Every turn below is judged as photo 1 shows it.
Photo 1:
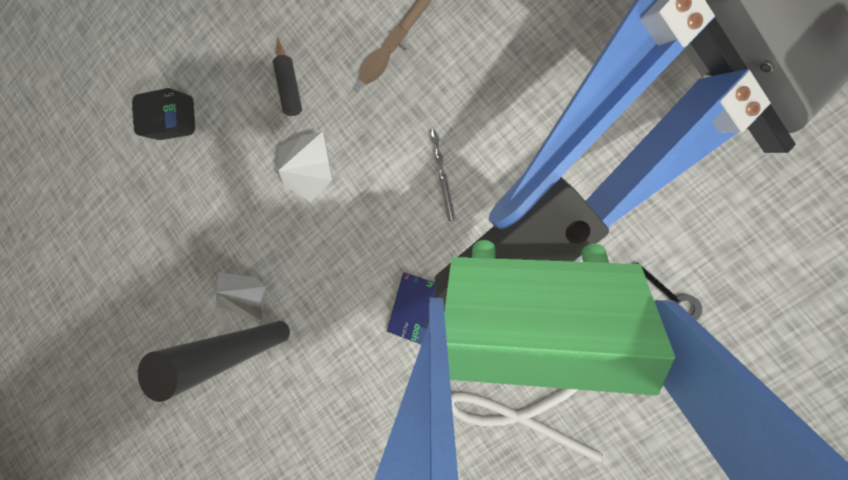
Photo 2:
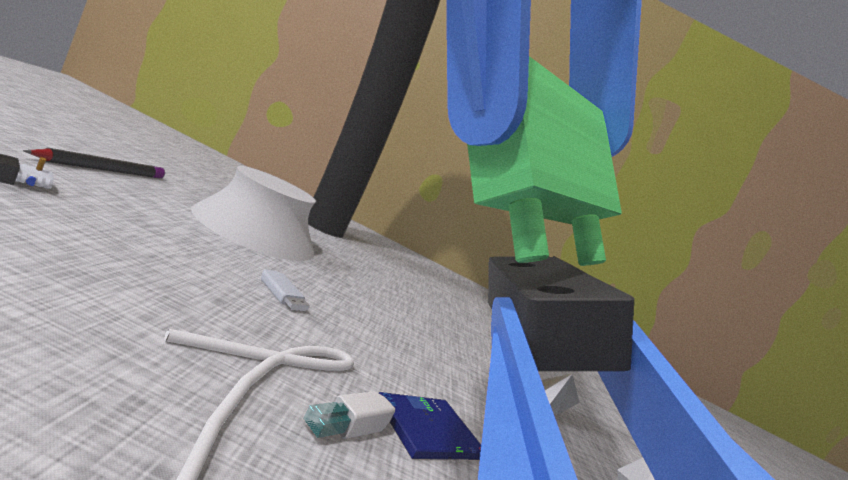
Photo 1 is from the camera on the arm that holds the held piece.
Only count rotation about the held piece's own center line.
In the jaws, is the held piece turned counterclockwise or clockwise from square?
counterclockwise
